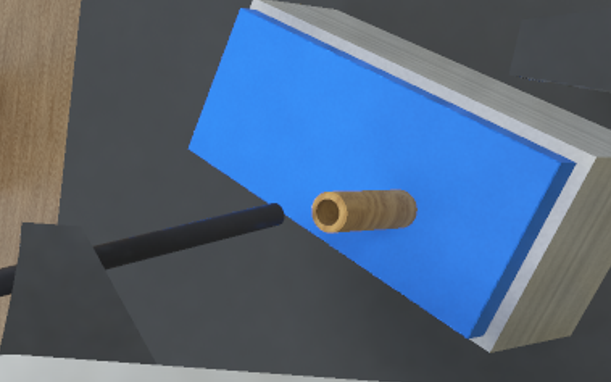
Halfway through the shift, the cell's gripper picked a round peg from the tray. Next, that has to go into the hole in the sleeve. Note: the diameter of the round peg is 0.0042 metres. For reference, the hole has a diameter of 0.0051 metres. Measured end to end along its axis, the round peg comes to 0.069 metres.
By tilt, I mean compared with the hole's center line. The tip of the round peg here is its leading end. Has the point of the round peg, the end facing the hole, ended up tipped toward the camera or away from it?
Toward the camera

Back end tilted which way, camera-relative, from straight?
Away from the camera.

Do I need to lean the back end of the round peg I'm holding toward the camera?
Yes.

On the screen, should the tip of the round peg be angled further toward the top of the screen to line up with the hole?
No

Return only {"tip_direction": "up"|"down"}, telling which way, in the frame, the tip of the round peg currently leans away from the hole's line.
{"tip_direction": "up"}
